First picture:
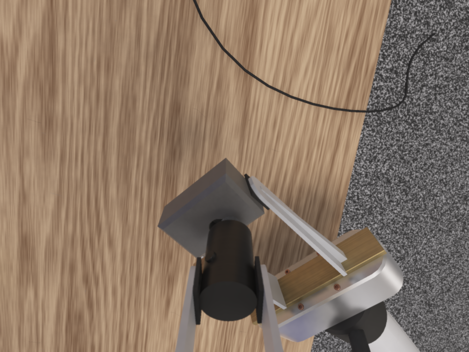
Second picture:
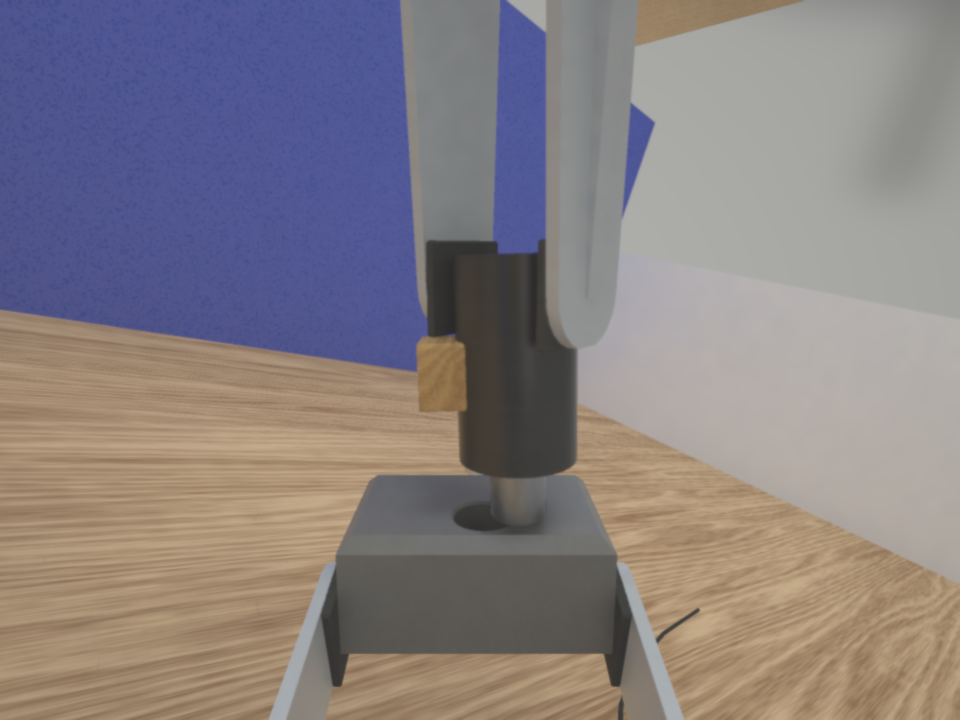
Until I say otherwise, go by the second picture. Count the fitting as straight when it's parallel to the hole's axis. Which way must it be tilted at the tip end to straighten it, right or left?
left
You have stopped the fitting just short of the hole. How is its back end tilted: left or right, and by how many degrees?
Left, 2°
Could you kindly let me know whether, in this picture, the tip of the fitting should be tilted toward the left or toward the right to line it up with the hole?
The tip should be tilted toward the left.
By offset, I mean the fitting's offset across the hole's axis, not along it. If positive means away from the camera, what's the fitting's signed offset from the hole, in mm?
-0.8 mm
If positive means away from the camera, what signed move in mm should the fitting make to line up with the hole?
+0.8 mm
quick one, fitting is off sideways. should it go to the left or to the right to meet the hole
to the left
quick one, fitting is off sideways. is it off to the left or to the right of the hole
to the right
